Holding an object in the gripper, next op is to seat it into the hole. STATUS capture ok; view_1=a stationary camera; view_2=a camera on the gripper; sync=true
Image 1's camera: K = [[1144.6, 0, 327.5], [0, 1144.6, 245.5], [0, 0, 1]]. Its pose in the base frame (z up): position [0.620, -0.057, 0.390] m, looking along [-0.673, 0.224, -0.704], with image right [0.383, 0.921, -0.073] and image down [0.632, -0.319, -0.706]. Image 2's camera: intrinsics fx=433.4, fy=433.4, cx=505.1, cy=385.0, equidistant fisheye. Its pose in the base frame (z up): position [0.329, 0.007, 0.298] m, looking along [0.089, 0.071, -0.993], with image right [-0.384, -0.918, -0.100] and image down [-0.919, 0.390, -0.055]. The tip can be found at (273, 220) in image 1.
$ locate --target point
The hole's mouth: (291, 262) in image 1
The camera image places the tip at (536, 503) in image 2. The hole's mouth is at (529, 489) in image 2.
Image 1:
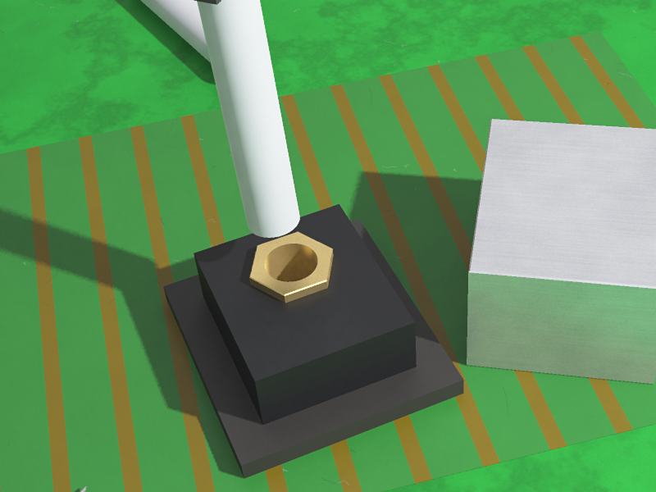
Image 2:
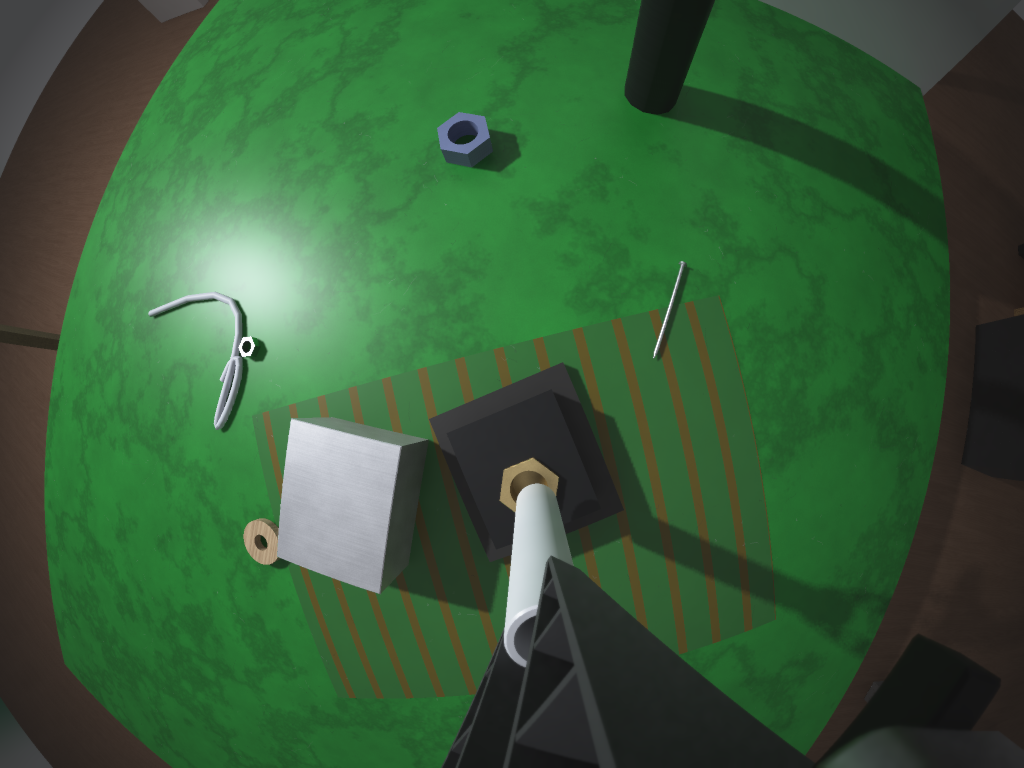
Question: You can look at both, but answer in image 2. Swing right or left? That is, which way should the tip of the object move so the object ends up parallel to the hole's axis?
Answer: right

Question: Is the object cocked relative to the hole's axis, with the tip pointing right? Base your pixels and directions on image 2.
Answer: no

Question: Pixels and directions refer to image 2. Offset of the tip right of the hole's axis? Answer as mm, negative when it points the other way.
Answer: 5

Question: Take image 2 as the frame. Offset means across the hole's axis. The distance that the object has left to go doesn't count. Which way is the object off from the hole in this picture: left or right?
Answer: right

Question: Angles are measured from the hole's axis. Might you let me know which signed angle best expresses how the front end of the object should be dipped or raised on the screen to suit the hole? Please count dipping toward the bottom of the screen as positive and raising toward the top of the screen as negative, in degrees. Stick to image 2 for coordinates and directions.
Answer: +3.2°

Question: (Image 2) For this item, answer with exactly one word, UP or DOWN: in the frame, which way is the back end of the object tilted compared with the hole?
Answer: DOWN

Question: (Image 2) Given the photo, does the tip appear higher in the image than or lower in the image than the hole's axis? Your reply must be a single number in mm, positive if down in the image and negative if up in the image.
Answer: 3
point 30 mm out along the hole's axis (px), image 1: (284, 211)
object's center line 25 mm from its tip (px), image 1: (263, 172)
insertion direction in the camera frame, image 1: [0.07, 0.71, 0.70]
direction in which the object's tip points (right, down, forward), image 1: [0.12, 0.74, 0.66]
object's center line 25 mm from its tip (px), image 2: (537, 516)
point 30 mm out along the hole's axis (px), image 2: (526, 499)
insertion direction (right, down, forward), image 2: [0.10, 0.05, 0.99]
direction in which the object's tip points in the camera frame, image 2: [0.05, 0.00, 1.00]
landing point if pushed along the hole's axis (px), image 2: (537, 495)
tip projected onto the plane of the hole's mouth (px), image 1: (279, 257)
